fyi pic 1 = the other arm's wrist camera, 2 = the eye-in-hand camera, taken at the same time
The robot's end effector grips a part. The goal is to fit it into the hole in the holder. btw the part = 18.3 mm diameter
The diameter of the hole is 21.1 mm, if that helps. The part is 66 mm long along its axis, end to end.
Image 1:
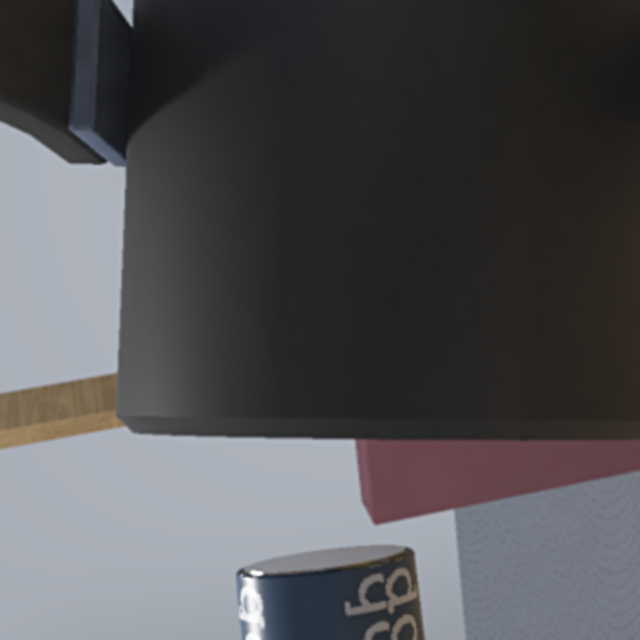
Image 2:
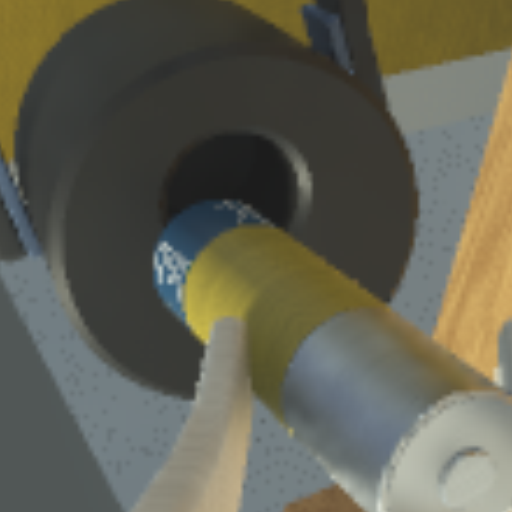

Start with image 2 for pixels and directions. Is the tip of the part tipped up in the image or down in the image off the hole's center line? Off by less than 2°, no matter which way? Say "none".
none
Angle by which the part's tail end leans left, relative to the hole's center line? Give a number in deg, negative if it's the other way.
-7
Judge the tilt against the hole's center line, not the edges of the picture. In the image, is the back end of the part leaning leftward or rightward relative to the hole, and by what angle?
Rightward, 7°
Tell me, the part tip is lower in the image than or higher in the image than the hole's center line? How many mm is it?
3.8 mm lower
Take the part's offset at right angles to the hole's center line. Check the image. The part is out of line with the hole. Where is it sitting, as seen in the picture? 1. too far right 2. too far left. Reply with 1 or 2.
2
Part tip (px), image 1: x=324, y=558
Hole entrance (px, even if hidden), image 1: x=403, y=435
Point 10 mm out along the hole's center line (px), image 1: x=403, y=536
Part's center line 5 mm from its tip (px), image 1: x=330, y=608
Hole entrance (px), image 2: x=237, y=201
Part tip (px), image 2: x=213, y=259
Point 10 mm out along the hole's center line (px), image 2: x=255, y=222
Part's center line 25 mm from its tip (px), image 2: x=287, y=323
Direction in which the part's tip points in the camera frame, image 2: [-0.48, -0.35, 0.80]
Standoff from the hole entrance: 12.3 mm
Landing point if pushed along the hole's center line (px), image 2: x=192, y=230
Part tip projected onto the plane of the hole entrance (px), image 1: x=326, y=434
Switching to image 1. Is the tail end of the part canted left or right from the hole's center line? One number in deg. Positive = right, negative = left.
7
